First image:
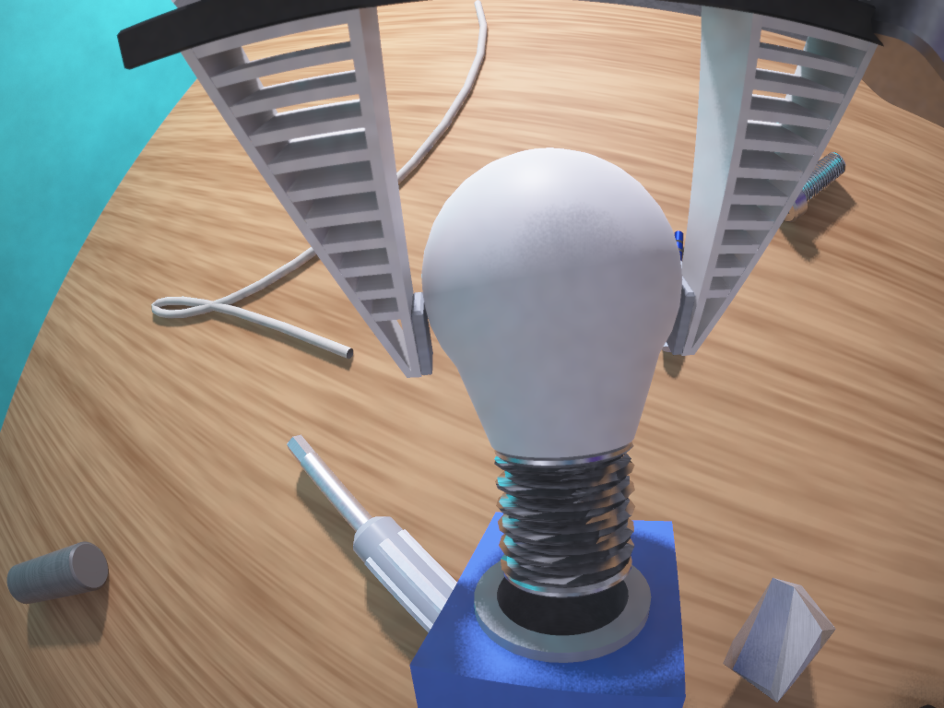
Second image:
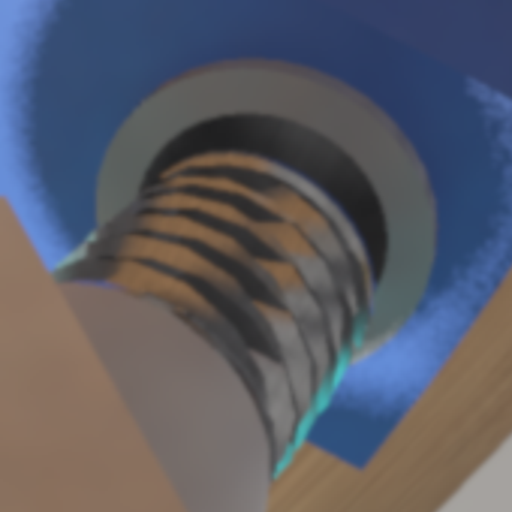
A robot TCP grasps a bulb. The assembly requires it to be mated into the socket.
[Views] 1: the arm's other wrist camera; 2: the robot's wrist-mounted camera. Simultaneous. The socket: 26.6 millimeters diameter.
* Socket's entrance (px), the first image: (562, 592)
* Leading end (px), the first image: (567, 567)
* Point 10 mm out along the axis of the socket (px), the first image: (564, 552)
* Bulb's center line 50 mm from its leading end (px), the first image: (554, 305)
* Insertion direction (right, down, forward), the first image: [0.05, 0.98, 0.19]
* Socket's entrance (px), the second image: (259, 234)
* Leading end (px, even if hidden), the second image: (253, 267)
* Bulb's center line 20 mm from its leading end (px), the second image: (154, 384)
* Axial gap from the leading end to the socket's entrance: 7 mm
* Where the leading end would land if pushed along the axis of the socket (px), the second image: (270, 232)
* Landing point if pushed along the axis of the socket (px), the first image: (566, 595)

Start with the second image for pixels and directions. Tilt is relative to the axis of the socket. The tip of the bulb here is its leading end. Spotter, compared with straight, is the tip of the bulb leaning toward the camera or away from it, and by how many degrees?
Toward the camera, 4°

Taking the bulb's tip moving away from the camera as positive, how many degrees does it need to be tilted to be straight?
4°

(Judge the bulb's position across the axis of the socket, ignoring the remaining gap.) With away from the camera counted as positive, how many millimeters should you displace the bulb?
1 mm

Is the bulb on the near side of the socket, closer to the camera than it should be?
Yes

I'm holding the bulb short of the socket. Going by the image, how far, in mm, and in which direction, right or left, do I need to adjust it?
1 mm, left

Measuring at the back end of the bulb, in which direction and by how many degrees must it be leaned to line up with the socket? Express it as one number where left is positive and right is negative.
-8°

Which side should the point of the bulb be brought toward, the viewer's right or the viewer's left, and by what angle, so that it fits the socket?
The viewer's left, 8°

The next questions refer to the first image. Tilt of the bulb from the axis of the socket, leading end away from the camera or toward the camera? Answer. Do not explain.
Toward

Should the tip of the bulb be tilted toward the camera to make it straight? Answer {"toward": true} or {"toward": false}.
{"toward": false}
